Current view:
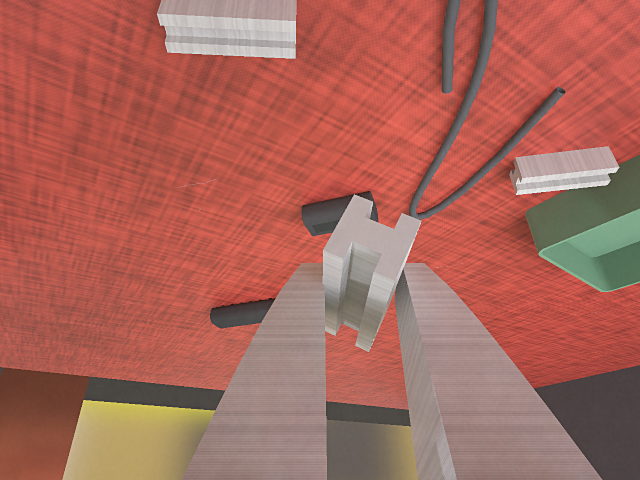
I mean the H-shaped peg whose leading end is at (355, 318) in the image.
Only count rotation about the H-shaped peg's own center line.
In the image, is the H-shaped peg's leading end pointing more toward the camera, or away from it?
away
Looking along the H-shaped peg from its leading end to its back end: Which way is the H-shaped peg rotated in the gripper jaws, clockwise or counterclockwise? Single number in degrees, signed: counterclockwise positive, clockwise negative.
26
